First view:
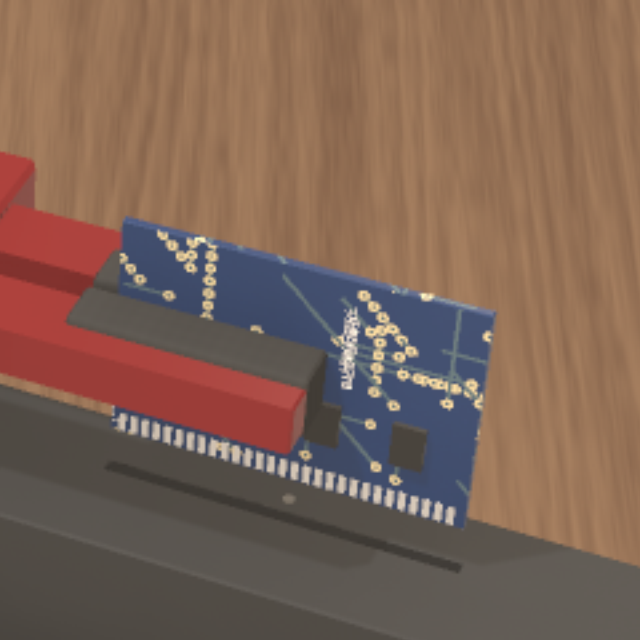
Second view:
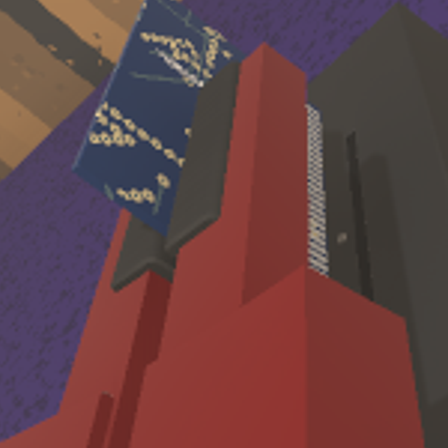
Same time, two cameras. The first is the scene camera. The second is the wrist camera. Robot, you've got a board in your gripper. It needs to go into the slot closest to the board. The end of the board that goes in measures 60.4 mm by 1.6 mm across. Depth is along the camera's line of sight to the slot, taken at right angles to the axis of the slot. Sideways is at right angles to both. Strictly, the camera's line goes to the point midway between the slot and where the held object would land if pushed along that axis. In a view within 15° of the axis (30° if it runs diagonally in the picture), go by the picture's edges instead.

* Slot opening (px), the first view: [279, 514]
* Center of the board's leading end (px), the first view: [284, 475]
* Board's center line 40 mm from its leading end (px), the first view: [303, 282]
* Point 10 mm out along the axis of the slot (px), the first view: [284, 469]
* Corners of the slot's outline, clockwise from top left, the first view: [111, 460], [461, 563], [456, 572], [106, 468]
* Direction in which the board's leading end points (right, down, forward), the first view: [0.09, 0.77, 0.63]
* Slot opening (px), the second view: [359, 225]
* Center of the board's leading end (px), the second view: [322, 203]
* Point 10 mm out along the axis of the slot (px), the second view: [316, 199]
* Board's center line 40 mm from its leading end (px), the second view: [137, 71]
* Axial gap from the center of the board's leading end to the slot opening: 8.6 mm
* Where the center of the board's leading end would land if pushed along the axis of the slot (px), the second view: [358, 226]
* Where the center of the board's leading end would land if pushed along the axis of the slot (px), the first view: [280, 514]

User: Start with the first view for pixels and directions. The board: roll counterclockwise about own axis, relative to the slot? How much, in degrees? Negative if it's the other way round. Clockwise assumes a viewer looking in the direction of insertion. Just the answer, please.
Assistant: 0

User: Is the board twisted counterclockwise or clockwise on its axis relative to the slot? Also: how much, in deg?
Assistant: 0°

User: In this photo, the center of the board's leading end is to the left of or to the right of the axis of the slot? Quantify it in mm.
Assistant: Right, 0.1 mm

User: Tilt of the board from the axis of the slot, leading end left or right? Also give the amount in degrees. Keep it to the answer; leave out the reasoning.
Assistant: 0°

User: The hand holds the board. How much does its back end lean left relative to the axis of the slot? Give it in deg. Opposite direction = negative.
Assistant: 0

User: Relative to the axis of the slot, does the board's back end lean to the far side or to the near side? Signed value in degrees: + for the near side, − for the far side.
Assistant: 0
